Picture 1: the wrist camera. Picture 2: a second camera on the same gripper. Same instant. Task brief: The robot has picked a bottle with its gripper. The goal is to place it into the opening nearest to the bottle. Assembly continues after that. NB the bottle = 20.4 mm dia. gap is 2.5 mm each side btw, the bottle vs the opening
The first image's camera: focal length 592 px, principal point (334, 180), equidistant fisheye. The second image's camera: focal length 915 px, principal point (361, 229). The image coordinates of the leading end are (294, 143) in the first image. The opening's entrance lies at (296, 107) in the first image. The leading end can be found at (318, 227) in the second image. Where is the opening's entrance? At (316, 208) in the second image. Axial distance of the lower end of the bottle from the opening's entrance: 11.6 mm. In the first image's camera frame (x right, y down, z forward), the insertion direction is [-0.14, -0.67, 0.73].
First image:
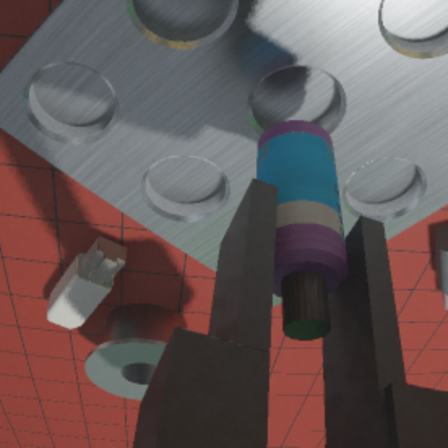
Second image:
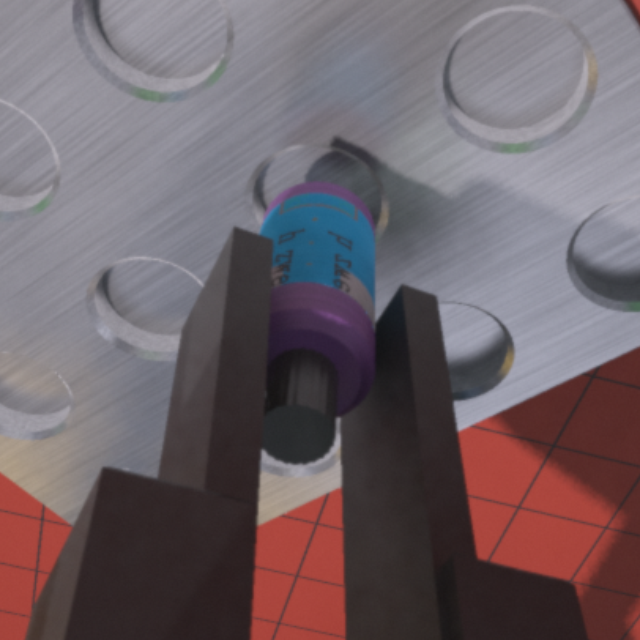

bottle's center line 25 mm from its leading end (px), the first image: (299, 215)
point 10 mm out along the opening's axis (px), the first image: (300, 129)
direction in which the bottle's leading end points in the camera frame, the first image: [-0.09, -0.74, 0.67]
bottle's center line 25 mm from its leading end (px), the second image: (310, 302)
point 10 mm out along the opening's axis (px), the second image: (310, 237)
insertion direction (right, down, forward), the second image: [0.06, -0.56, 0.83]
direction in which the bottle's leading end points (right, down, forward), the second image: [0.01, -0.48, 0.88]
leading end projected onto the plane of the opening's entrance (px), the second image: (324, 193)
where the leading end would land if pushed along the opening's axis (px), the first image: (291, 117)
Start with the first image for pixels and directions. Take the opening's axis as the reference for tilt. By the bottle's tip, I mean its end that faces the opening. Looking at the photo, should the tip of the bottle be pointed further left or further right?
It should be pointed further left.
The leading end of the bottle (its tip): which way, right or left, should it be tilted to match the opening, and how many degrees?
Left, 3°
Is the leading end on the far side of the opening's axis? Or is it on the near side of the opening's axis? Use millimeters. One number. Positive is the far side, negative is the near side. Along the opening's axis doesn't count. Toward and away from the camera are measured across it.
3.2
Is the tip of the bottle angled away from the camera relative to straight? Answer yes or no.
no
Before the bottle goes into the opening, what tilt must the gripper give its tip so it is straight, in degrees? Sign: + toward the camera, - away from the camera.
-5°
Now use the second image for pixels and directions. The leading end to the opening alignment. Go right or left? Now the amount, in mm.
1.2 mm left
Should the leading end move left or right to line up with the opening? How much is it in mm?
1.2 mm left
